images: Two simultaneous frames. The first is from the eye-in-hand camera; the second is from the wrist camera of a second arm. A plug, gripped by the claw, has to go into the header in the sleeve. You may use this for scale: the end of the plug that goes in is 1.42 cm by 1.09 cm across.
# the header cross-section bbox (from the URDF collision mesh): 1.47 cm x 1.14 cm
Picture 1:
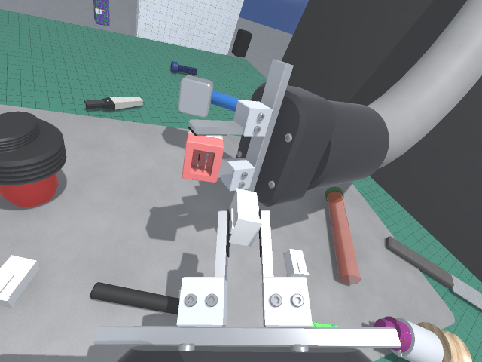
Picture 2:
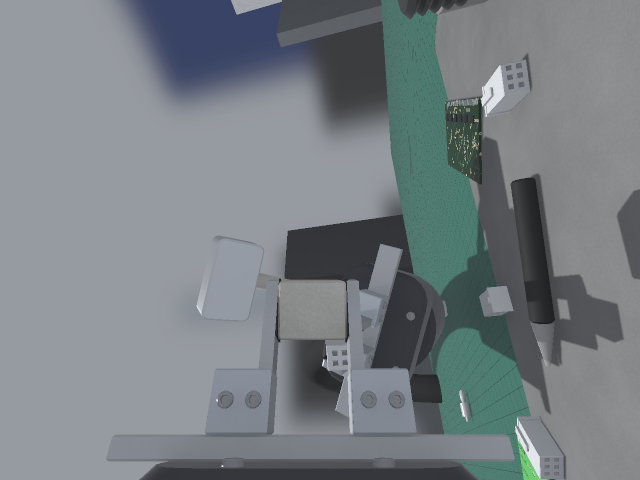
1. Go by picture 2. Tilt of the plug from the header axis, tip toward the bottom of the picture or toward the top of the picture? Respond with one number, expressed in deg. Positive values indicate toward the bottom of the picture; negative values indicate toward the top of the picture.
+4
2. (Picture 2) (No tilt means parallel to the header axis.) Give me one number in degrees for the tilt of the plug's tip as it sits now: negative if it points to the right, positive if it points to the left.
+2°
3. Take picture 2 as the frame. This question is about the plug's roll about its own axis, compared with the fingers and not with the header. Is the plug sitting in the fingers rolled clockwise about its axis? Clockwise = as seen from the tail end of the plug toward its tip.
yes
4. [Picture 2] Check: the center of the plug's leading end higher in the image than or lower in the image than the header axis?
lower
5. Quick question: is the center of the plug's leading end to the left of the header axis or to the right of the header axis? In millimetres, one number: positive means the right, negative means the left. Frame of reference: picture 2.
+12.7
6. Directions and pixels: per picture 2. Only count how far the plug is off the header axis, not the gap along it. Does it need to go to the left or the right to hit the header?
left
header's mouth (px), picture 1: (202, 163)
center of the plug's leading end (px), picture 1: (242, 200)
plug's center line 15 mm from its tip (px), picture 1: (244, 219)
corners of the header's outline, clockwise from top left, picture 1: (193, 149), (215, 152), (210, 176), (189, 173)
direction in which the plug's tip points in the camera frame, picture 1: [-0.04, -0.56, 0.83]
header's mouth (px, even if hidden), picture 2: (313, 303)
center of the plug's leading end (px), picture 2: (343, 357)
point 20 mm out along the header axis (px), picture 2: (314, 299)
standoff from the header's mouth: 11.2 mm
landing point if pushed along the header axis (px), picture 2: (345, 365)
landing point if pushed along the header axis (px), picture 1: (240, 188)
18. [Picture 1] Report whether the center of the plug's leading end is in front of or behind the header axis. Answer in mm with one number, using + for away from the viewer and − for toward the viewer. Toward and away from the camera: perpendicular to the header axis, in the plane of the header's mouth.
+18.3
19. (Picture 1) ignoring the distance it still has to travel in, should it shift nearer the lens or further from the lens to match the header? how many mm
nearer the lens, 18.3 mm
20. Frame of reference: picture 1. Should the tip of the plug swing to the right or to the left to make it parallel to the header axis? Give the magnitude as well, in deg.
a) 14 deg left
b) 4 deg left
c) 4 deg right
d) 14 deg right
b
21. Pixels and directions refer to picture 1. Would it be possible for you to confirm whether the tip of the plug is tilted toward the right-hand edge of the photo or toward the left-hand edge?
It is tilted toward the right-hand edge.
